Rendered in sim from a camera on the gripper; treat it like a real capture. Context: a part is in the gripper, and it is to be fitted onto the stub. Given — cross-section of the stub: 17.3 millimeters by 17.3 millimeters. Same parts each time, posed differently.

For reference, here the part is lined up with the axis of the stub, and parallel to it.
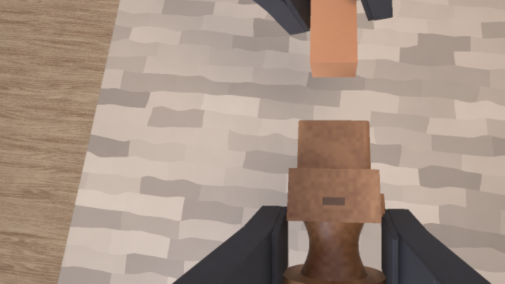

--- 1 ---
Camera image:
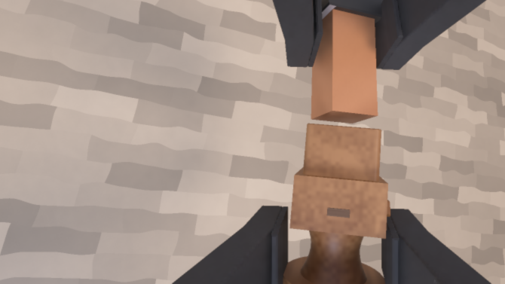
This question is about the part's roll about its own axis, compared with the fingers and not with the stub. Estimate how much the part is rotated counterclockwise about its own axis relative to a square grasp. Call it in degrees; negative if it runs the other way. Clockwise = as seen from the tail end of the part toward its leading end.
0
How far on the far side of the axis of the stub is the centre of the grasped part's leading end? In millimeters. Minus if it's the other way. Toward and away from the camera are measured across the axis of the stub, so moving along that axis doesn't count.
-0.1
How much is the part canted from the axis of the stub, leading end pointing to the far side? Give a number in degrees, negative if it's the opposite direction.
-8
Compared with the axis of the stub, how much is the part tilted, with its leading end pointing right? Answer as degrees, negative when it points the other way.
4
